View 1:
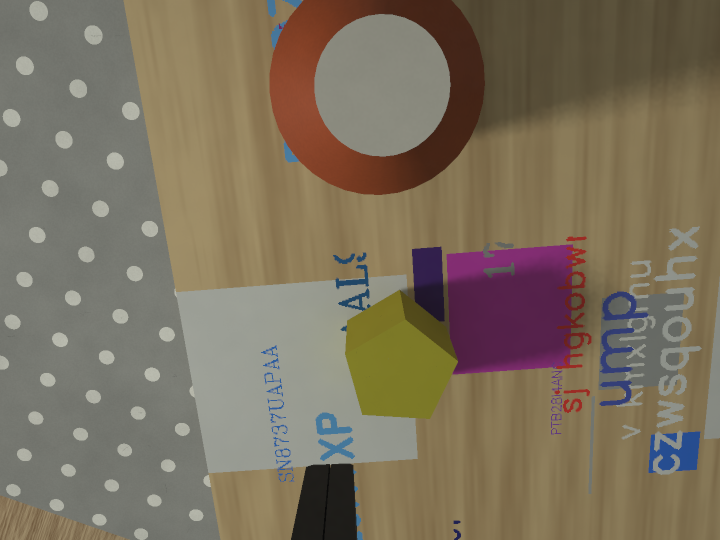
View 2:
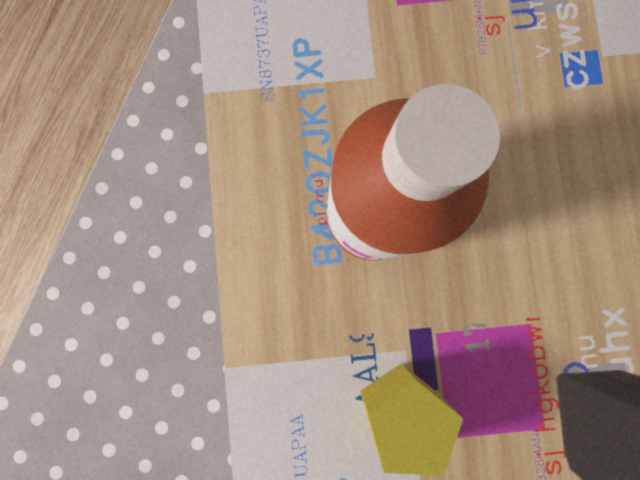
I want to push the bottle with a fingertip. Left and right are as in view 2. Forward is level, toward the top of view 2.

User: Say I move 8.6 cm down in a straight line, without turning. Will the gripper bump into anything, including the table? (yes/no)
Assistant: no
